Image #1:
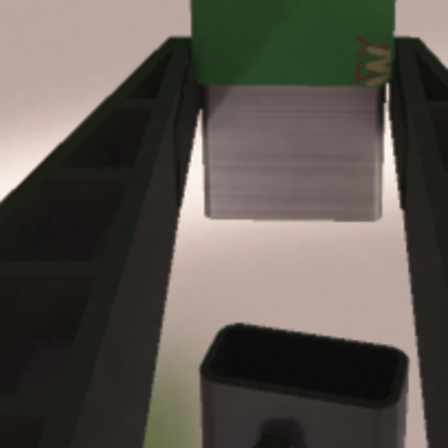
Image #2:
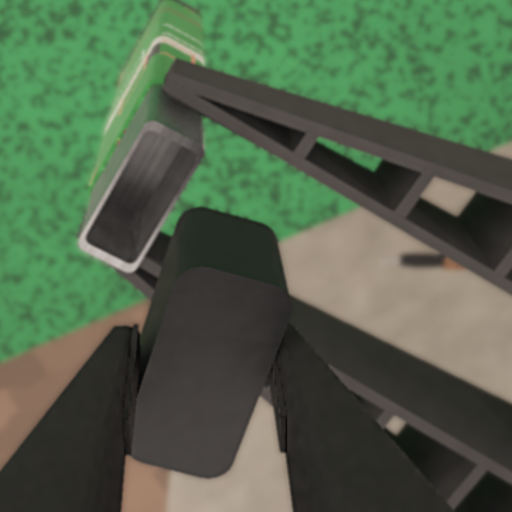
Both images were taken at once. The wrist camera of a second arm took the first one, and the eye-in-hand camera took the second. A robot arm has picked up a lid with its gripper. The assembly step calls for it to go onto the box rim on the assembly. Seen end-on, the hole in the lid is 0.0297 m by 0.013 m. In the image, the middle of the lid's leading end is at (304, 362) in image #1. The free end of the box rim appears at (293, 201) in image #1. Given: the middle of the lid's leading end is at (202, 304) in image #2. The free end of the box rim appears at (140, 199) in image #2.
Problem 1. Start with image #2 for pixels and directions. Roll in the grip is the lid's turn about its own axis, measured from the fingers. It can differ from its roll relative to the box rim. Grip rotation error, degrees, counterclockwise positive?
-18°

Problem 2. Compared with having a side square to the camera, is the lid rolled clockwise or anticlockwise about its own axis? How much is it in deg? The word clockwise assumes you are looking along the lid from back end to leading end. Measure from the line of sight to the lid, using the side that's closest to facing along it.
18° clockwise

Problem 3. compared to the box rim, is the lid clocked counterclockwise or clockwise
counterclockwise

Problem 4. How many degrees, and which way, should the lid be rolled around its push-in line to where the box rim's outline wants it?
13° clockwise.

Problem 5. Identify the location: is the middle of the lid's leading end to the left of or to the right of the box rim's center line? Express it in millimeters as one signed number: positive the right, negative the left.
11

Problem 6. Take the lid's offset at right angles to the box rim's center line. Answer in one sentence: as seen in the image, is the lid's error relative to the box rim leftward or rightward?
Its error is rightward.

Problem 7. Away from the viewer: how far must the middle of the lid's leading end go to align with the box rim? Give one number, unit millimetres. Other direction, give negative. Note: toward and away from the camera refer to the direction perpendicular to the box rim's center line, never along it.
-8

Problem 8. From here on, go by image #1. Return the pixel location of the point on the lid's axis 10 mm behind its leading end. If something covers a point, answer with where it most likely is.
(304, 411)

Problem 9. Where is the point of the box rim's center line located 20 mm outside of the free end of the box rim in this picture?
(293, 302)

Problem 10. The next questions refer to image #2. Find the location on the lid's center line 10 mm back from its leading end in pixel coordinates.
(203, 338)

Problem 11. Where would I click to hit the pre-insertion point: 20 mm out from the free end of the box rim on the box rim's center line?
(133, 248)

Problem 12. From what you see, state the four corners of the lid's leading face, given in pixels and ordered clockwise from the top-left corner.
(183, 199), (284, 227), (220, 400), (126, 375)

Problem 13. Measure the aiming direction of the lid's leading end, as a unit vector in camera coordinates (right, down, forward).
[0.02, -0.33, 0.94]

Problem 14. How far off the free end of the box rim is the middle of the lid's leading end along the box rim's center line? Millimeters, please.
22 mm

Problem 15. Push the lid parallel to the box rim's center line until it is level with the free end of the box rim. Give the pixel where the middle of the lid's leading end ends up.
(201, 242)

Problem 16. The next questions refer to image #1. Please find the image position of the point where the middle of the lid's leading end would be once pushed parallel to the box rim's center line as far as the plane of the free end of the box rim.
(305, 247)
